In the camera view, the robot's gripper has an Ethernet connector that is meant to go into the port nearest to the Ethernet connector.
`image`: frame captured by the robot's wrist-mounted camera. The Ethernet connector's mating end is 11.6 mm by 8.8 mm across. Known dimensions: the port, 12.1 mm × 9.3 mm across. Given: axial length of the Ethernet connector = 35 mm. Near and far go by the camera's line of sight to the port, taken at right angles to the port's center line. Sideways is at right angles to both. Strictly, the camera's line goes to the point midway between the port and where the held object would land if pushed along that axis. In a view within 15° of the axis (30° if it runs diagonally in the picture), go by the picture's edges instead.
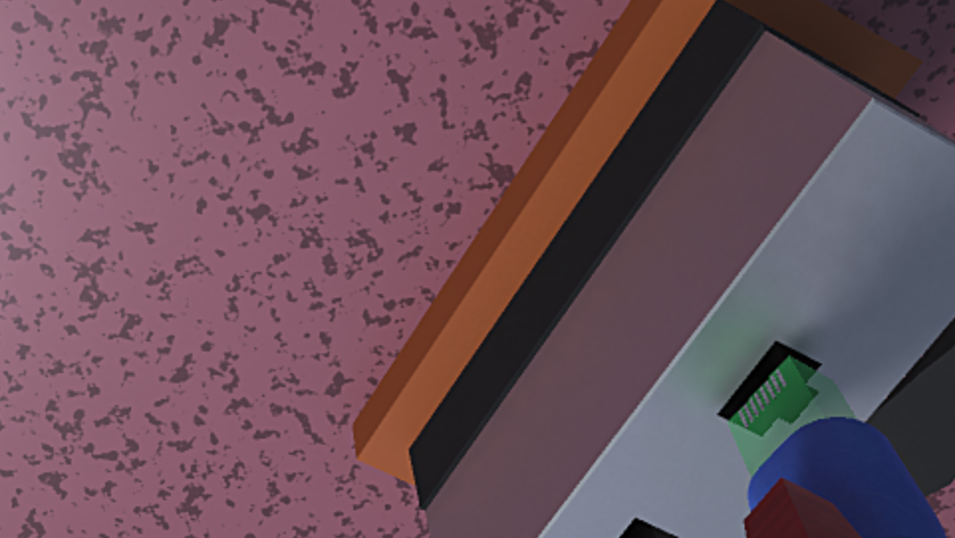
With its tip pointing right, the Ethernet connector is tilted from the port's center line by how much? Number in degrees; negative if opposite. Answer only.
6

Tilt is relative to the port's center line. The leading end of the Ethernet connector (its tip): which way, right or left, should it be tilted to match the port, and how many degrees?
Left, 6°

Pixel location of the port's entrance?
(768, 389)

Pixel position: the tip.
(779, 401)

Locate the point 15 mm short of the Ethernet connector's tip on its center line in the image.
(817, 475)

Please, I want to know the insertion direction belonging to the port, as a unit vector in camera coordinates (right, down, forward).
[0.00, -0.39, 0.92]

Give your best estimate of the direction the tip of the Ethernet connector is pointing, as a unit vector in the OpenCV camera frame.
[0.11, -0.41, 0.91]

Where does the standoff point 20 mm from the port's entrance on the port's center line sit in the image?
(840, 484)

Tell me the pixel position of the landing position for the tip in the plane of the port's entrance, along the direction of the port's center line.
(769, 388)

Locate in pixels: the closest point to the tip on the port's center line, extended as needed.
(778, 402)
